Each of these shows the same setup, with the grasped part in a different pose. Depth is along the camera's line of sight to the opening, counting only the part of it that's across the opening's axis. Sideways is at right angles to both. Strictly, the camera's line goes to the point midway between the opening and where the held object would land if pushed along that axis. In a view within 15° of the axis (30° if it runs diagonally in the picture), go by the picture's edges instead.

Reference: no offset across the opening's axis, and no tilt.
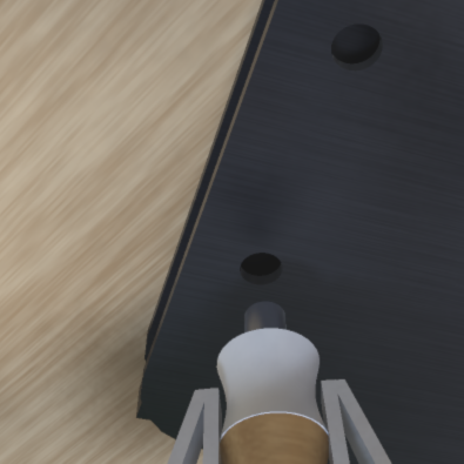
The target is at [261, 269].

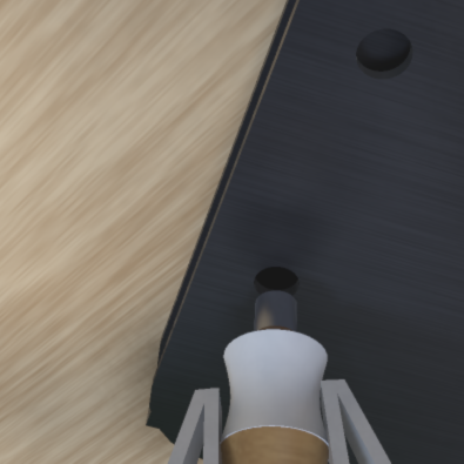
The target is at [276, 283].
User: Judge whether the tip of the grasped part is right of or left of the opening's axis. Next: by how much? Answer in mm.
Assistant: 0.0 mm

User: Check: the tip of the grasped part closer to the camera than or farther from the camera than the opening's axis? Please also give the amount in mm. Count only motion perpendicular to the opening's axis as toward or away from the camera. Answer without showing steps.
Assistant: 0.1 mm closer

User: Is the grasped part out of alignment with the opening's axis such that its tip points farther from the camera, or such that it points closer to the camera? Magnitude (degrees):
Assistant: 10° closer

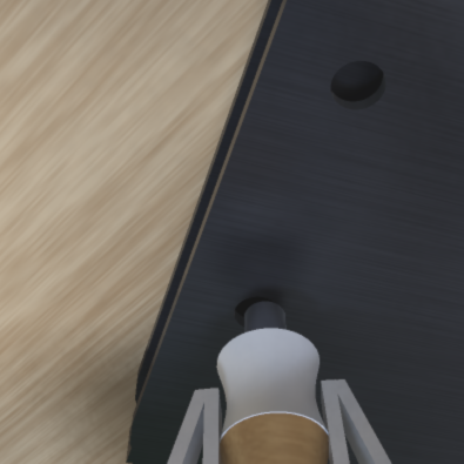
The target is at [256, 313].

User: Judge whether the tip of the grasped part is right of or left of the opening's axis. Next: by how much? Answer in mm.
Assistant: 1.3 mm right

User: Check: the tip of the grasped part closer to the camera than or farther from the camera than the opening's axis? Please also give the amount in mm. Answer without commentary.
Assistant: 1.2 mm closer

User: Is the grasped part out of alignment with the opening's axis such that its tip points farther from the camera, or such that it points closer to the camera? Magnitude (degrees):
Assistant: 0°

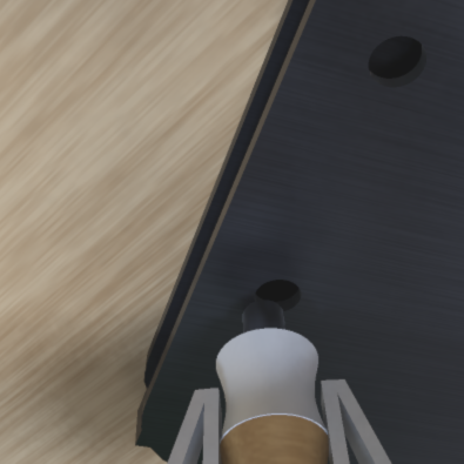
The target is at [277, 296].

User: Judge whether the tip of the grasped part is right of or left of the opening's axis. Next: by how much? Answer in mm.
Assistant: 2.7 mm left

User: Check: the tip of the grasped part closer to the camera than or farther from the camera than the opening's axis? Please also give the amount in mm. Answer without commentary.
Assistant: 3.5 mm farther

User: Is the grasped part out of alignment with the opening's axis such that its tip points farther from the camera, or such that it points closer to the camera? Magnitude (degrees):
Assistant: 1° farther

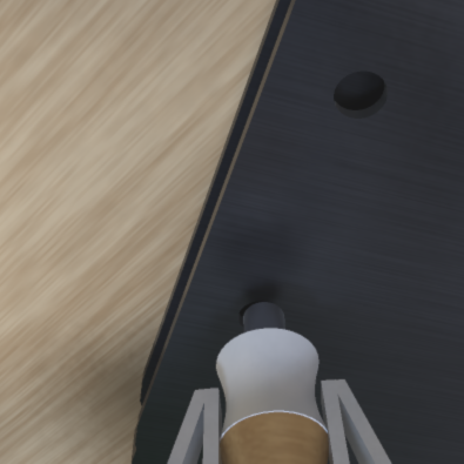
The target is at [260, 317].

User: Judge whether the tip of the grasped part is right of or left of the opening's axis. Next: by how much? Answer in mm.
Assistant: 0.5 mm right

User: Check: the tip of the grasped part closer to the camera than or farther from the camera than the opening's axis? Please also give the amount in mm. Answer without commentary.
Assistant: 3.3 mm closer

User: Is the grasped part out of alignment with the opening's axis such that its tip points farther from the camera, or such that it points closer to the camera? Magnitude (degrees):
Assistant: 1° farther

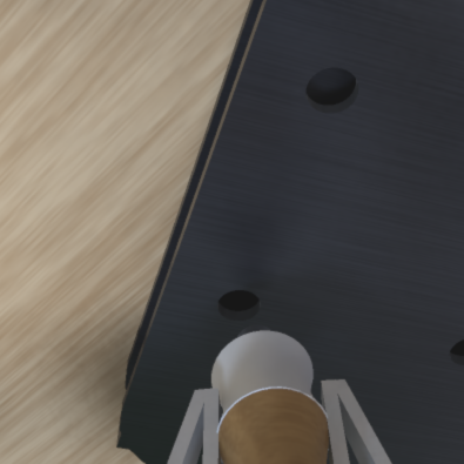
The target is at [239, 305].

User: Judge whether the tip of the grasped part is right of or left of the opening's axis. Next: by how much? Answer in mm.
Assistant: 2.6 mm right

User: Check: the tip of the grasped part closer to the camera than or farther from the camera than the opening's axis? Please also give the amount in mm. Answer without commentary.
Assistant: 0.7 mm farther

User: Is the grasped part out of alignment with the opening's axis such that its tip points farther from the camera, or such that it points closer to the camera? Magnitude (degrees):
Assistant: 18° farther

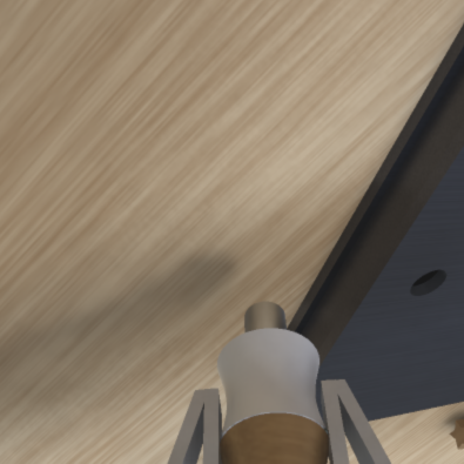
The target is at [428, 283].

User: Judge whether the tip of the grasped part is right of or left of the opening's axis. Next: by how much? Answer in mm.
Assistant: 27.9 mm left

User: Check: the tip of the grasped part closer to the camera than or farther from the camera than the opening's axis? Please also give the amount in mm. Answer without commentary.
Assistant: 21.0 mm closer

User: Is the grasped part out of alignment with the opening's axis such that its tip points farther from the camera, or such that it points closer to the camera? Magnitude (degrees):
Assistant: 18° farther

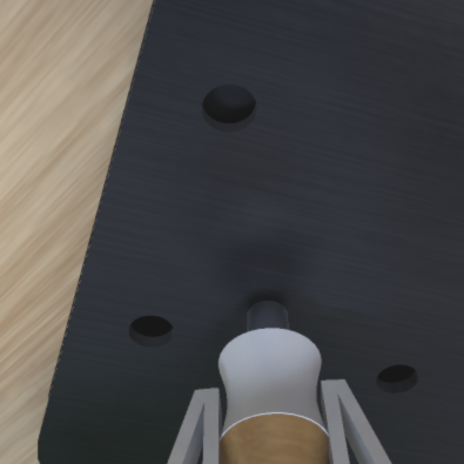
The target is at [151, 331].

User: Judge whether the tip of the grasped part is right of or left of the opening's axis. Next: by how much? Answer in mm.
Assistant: 19.3 mm right

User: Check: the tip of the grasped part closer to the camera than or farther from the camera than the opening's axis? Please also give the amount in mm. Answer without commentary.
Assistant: 5.0 mm closer

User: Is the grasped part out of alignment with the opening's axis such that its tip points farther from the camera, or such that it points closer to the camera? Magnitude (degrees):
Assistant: 1° closer
